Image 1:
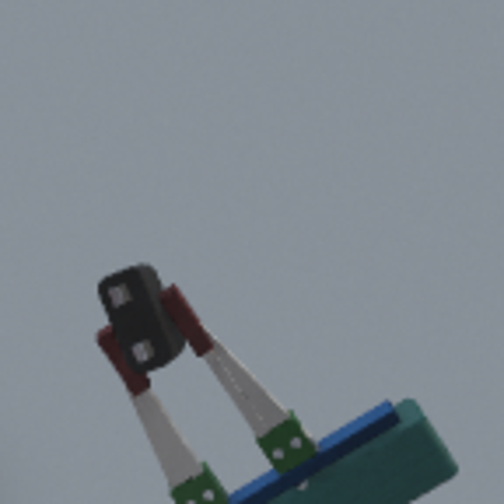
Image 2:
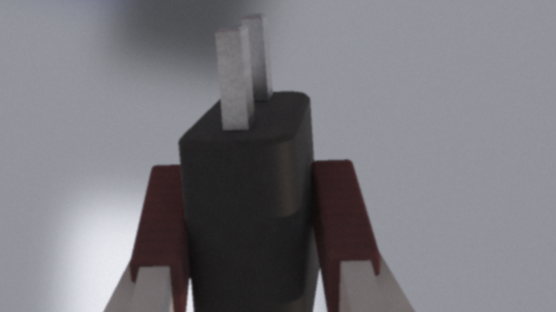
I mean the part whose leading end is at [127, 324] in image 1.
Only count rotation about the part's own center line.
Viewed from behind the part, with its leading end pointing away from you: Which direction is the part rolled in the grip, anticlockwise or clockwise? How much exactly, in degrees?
Anticlockwise, 10°
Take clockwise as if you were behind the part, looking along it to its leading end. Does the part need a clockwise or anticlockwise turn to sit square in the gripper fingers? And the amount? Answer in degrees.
Clockwise, 10°
